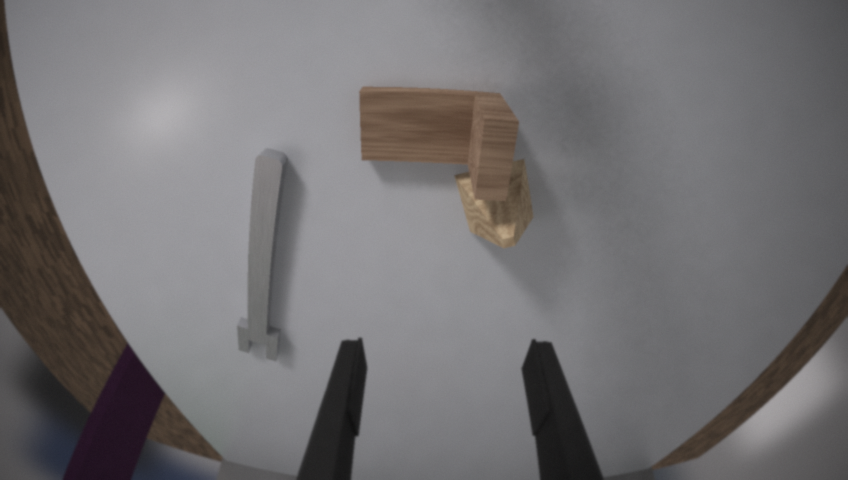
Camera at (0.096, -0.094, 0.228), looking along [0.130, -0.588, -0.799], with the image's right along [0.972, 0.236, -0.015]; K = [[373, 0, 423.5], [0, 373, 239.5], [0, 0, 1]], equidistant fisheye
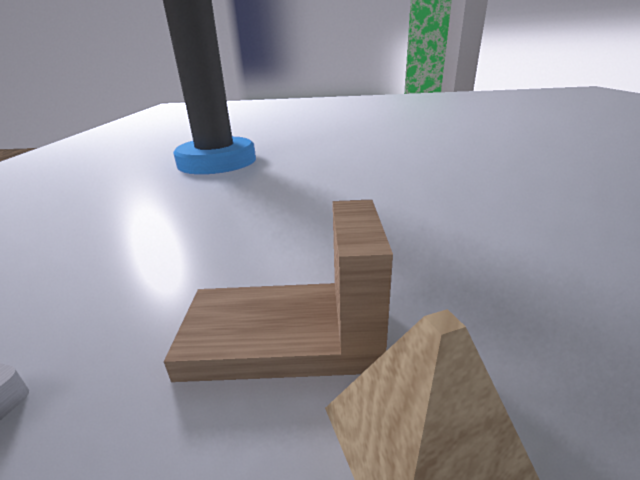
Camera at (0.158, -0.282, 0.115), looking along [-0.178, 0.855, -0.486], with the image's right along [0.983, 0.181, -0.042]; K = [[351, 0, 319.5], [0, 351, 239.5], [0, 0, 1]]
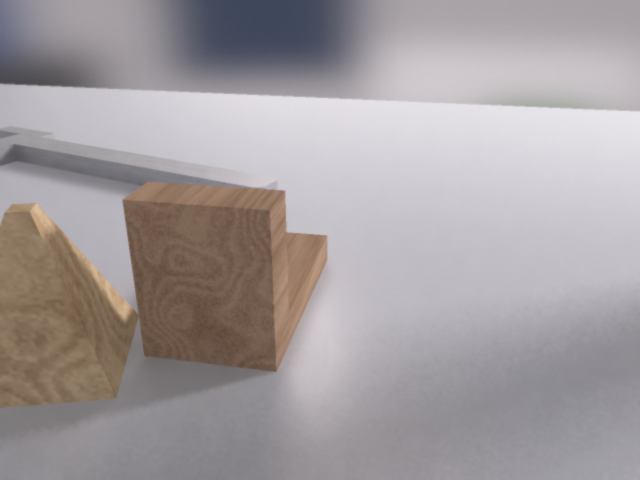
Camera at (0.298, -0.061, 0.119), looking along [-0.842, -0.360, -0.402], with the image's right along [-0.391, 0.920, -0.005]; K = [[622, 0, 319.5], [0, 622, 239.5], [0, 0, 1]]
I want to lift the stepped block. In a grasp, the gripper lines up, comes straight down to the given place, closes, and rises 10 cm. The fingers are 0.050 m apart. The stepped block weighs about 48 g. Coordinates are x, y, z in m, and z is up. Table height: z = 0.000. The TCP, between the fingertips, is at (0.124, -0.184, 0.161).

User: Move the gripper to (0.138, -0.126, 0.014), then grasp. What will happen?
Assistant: The fingers miss it, and close on air.
